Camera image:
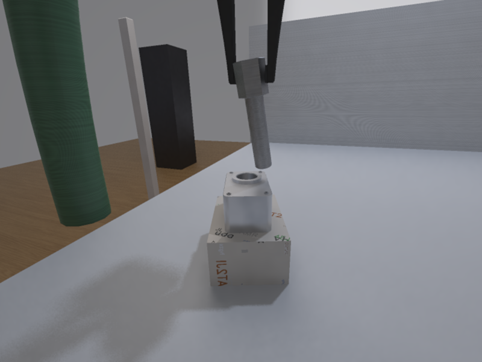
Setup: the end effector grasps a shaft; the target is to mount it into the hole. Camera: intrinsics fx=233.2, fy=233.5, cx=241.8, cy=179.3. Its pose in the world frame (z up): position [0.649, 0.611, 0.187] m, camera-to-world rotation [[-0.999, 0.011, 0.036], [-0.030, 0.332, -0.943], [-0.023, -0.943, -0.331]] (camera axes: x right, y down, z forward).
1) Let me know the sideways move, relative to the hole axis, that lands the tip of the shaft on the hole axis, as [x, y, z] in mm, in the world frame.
[17.9, 0.2, 0.0]

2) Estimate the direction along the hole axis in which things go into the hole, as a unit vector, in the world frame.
[0.00, 0.00, -1.00]

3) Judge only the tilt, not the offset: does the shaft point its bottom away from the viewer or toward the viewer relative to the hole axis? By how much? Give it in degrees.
away, 5 degrees

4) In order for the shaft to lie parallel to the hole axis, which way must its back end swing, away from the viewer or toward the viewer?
away

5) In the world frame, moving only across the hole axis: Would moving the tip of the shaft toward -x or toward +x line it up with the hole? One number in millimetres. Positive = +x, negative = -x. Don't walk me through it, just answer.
17.9

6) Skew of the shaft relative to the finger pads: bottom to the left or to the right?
right

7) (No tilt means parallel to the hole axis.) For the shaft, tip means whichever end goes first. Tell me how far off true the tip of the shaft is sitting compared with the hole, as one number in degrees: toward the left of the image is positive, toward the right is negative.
-8°

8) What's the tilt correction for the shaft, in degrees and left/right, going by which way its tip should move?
8° left

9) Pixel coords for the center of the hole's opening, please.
(246, 176)

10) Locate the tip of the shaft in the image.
(263, 166)

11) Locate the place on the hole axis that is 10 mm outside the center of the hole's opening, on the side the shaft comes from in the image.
(246, 166)

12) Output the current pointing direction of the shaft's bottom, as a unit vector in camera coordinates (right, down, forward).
[0.17, 0.90, 0.40]

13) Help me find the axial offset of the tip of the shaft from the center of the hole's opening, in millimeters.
10.3 mm

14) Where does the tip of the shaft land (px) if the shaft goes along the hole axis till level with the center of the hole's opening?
(263, 175)
